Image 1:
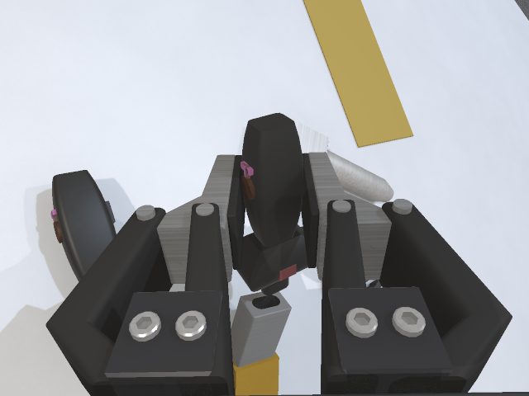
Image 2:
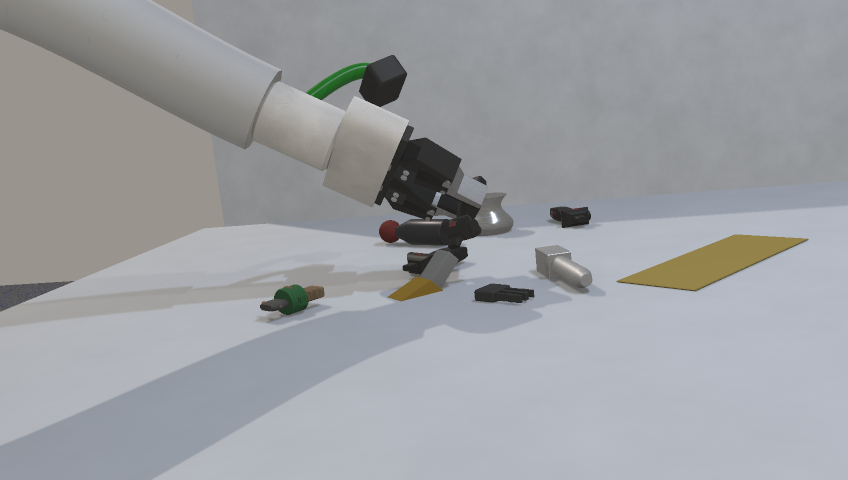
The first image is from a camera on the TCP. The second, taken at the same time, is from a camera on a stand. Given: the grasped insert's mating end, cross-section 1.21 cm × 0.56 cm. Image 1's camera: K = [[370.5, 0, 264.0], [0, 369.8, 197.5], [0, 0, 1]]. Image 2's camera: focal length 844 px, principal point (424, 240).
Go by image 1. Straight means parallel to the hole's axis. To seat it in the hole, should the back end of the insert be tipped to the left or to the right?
right
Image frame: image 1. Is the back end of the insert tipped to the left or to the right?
left
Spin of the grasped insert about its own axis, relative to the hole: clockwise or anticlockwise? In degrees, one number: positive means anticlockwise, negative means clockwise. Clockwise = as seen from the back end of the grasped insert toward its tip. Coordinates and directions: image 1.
0
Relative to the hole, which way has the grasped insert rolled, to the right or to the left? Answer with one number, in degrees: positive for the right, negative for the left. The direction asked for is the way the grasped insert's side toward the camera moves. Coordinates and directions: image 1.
0
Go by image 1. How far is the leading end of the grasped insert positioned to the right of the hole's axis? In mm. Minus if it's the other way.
1.4
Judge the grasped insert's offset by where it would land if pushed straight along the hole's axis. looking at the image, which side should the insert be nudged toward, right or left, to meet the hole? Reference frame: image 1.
left
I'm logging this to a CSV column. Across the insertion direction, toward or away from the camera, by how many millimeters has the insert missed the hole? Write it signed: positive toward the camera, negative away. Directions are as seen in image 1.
-1.2
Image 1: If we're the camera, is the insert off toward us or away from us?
away from us
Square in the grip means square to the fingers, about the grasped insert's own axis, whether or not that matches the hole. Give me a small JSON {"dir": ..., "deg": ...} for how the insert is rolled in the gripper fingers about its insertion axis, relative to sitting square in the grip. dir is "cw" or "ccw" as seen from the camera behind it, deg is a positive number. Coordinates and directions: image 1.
{"dir": "ccw", "deg": 30}
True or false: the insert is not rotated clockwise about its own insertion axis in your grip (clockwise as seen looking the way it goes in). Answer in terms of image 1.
True
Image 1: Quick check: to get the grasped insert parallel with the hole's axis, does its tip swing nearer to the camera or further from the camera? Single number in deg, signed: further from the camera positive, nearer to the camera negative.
-13
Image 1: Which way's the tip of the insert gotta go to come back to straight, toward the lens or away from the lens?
Toward
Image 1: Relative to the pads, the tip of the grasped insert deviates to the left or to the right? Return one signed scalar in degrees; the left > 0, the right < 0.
0
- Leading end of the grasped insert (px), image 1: (275, 287)
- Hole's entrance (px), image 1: (266, 301)
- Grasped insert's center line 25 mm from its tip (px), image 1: (274, 241)
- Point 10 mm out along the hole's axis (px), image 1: (272, 283)
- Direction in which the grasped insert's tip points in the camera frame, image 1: [0.03, 0.81, 0.58]
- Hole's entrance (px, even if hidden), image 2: (447, 254)
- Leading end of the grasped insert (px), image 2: (453, 247)
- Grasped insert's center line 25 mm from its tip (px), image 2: (463, 222)
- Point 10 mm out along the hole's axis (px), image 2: (454, 244)
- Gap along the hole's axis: 7.6 mm
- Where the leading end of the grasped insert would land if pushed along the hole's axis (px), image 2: (449, 254)
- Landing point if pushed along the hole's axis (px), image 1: (270, 301)
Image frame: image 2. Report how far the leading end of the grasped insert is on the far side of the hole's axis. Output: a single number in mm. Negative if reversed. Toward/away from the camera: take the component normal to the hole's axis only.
-1.7
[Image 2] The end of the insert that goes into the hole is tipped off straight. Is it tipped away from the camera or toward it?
toward
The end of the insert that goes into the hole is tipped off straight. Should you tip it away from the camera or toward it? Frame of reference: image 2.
away
